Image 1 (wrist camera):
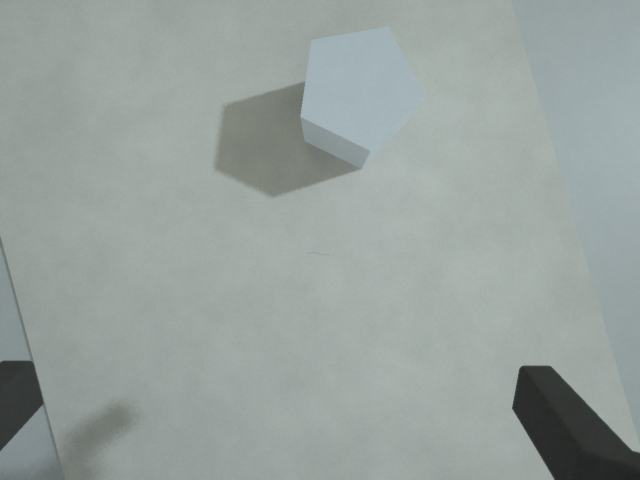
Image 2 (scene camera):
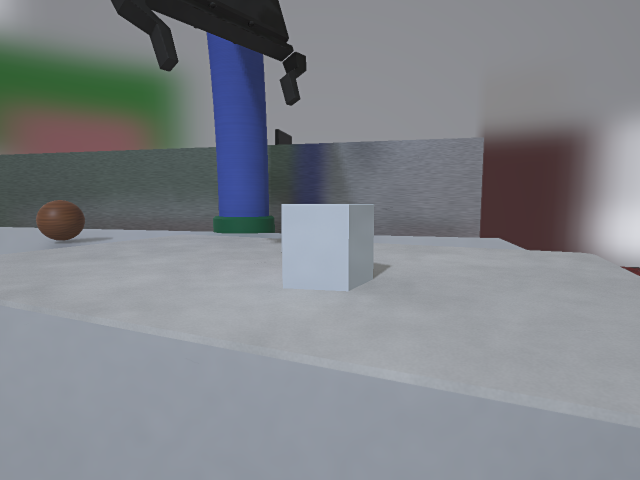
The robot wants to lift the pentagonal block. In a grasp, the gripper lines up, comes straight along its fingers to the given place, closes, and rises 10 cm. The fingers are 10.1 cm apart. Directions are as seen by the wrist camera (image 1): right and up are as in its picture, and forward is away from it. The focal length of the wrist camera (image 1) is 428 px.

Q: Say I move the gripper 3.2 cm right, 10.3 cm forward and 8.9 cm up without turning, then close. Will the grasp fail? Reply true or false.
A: false

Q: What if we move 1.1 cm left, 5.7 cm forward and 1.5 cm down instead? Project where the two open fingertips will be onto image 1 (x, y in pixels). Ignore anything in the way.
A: (114, 371) and (407, 374)

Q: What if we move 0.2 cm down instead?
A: (38, 392) and (515, 397)
